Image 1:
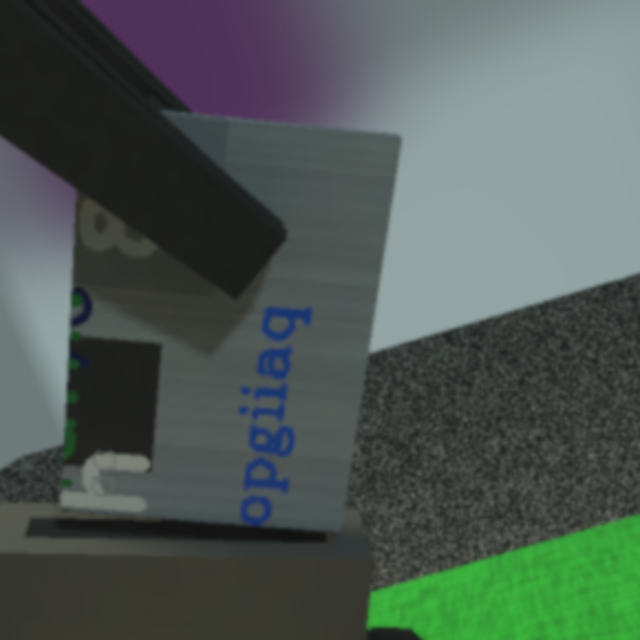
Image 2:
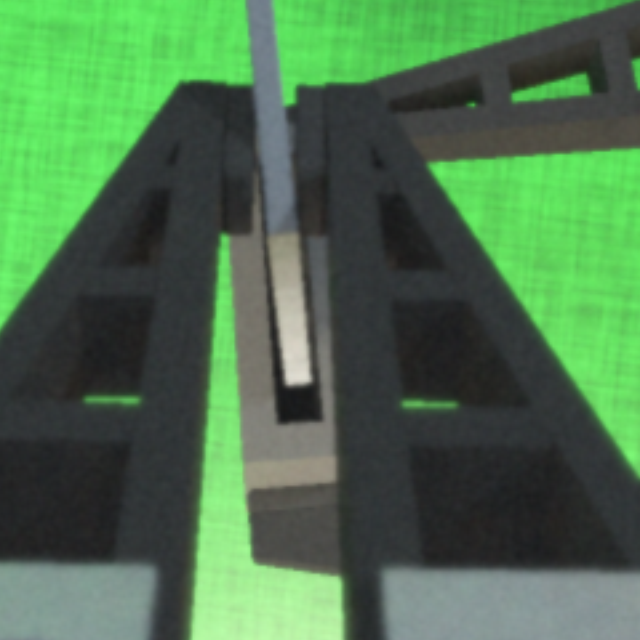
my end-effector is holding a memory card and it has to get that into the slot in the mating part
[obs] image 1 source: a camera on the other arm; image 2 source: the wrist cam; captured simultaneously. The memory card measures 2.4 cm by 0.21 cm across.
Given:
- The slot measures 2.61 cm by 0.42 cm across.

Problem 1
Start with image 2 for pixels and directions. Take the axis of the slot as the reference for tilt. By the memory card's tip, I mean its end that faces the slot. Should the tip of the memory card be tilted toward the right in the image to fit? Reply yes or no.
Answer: no
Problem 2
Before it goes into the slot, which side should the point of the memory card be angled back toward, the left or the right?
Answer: It should be angled back toward the left.
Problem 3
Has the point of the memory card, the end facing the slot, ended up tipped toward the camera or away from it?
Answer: Toward the camera
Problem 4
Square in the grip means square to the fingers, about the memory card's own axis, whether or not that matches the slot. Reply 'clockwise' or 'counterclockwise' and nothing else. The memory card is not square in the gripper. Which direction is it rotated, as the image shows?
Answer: counterclockwise
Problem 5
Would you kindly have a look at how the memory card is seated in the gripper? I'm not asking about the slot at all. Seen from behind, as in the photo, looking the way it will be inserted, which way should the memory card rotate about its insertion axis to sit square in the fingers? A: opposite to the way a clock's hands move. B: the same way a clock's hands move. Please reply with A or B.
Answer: B
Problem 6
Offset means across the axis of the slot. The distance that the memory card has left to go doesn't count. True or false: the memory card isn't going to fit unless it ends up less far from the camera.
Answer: True
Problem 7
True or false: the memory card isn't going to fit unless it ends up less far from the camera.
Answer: True
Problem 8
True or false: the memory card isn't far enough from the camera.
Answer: False
